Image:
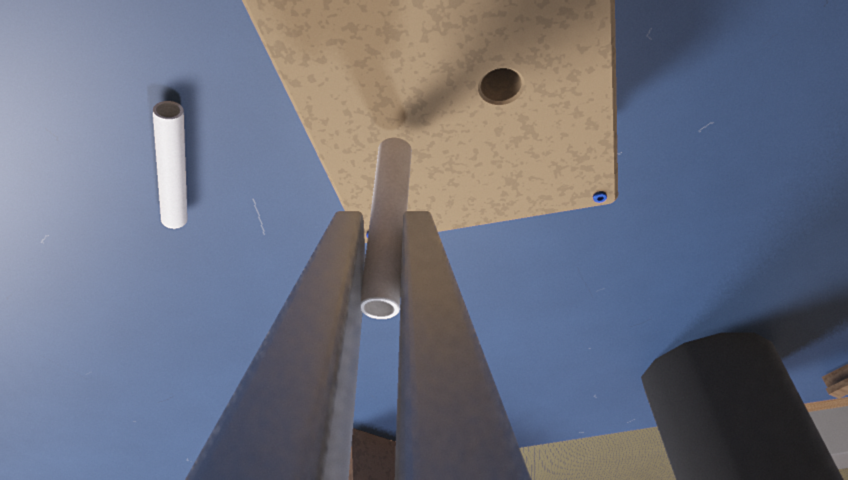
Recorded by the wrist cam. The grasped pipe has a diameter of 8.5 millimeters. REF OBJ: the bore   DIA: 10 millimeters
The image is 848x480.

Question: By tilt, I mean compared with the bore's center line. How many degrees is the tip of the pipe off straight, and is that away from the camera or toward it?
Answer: 2°, toward the camera

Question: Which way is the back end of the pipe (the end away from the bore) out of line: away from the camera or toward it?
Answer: Away from the camera

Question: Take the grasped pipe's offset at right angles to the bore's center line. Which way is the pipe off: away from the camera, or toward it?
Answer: away

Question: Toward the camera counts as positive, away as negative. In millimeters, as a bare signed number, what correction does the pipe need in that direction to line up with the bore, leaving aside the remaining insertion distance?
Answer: 12

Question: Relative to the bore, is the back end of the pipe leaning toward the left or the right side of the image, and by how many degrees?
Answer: Toward the left side, 4 degrees

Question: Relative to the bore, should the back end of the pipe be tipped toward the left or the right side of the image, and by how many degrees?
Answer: Toward the right side, 4 degrees

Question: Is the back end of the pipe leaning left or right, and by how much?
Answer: Left, 4°

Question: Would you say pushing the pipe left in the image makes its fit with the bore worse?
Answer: Yes
